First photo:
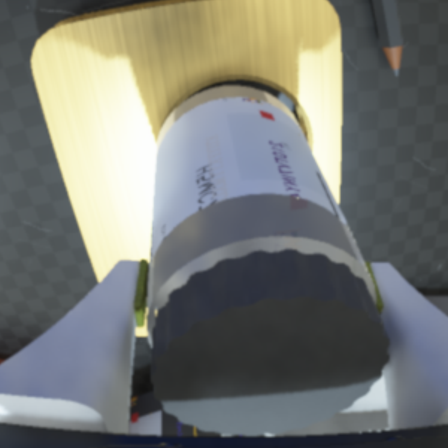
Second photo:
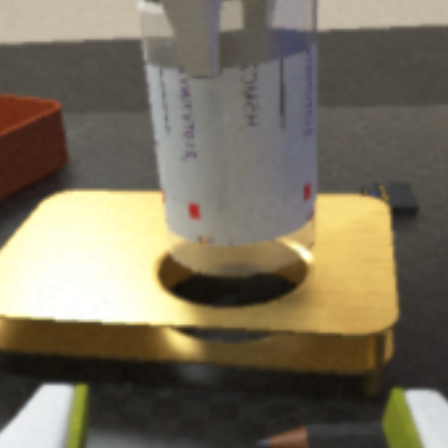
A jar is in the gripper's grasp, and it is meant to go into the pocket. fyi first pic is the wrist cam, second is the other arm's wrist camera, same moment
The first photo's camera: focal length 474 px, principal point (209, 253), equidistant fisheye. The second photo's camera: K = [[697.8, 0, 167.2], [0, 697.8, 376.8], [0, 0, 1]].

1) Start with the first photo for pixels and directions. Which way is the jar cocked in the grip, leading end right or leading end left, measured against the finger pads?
Left

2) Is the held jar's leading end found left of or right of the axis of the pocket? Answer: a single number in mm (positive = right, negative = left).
-3

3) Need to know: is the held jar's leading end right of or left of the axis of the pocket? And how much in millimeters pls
3 mm left

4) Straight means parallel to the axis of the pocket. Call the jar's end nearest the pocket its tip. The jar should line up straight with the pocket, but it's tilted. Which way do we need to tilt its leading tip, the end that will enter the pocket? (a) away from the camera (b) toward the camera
a

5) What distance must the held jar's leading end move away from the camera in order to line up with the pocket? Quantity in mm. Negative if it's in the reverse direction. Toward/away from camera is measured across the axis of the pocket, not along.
3

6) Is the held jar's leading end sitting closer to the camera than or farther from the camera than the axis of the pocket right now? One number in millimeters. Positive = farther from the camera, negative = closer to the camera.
-3
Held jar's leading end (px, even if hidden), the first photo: (230, 152)
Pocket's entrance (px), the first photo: (236, 150)
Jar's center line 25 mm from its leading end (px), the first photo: (238, 192)
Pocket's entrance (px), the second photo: (232, 266)
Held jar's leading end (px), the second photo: (241, 244)
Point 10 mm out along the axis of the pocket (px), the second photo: (231, 241)
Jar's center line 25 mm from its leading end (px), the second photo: (237, 175)
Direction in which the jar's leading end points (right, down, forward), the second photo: [0.12, 0.80, 0.59]
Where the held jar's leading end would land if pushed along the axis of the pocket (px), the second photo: (241, 263)
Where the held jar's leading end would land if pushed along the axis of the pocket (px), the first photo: (228, 143)
